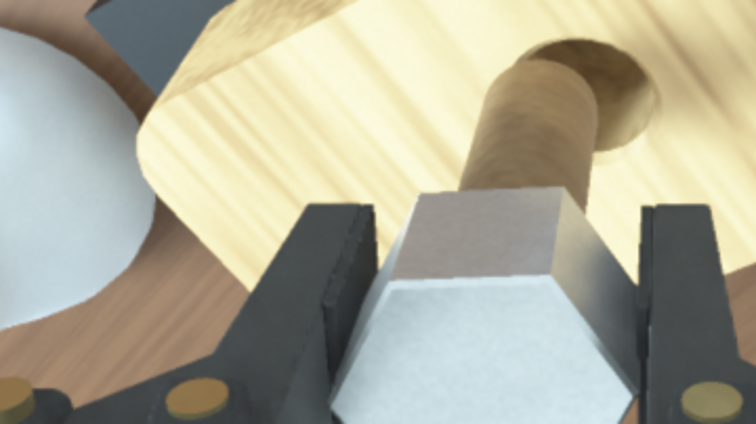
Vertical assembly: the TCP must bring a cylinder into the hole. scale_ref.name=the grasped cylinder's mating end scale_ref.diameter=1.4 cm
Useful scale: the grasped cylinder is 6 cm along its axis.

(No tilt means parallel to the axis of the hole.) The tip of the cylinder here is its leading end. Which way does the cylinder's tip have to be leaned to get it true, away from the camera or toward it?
Toward

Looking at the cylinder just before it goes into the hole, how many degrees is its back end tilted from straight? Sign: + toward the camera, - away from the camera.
+13.9°

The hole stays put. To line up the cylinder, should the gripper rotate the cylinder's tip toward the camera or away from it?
Rotate the tip 13.9° toward the camera.

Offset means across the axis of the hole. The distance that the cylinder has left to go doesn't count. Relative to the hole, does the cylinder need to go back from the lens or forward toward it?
Forward toward the lens, 1.2 mm.

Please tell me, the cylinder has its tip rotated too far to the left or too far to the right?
Too far to the left.

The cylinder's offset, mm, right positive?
-4.7 mm

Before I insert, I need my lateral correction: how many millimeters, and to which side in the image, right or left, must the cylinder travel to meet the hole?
4.7 mm, right
